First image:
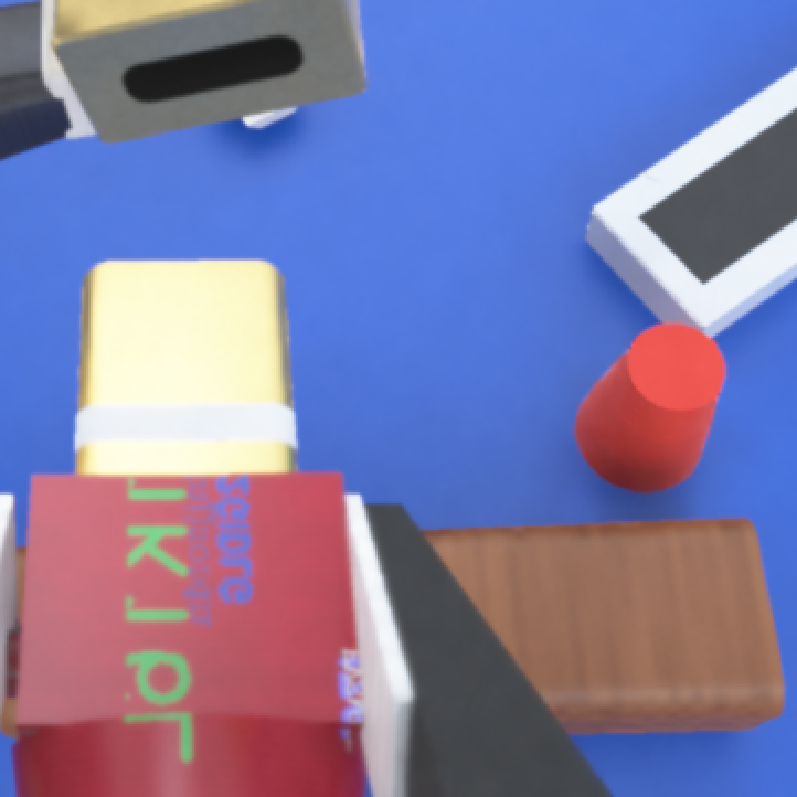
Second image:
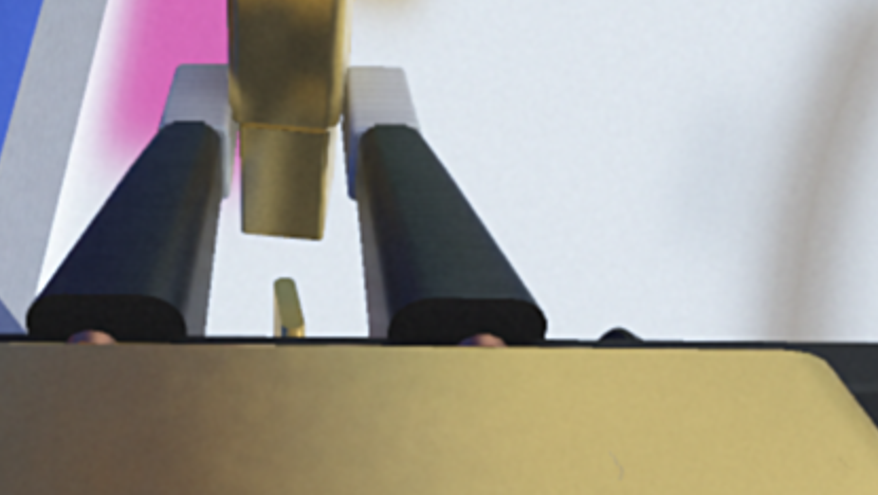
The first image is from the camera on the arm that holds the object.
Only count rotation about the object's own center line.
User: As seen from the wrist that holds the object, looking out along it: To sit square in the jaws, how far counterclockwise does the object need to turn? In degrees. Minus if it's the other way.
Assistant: 0
